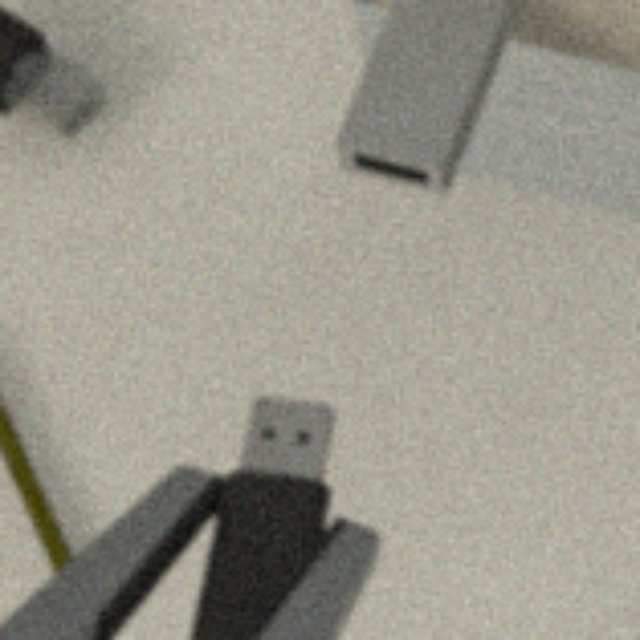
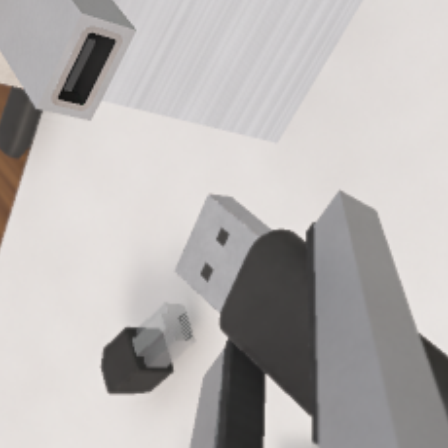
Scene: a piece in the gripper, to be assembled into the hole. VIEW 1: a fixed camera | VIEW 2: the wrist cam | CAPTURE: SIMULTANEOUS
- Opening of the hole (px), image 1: (391, 168)
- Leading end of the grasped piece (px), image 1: (295, 404)
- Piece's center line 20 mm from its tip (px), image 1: (268, 533)
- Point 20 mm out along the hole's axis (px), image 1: (347, 278)
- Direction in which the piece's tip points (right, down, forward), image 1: [0.10, -0.87, 0.49]
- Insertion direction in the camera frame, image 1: [0.25, -0.79, 0.56]
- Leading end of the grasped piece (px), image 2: (202, 233)
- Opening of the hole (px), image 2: (86, 69)
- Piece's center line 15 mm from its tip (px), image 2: (270, 293)
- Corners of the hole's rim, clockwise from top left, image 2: (89, 31), (117, 39), (84, 105), (56, 99)
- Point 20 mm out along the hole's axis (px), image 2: (136, 140)
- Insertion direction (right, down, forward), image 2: [-0.52, -0.63, 0.58]
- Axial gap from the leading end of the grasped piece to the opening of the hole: 41.9 mm
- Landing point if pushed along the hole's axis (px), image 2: (86, 70)
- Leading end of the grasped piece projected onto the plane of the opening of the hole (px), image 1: (391, 168)

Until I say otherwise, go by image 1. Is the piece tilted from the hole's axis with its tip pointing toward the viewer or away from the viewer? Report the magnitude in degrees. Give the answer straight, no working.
3 degrees toward

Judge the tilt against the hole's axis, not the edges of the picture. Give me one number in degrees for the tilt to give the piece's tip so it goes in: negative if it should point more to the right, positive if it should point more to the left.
-10°

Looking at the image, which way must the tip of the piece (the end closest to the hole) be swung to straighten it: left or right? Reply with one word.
right

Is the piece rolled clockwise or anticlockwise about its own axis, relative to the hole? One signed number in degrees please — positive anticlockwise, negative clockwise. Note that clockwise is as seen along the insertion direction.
0
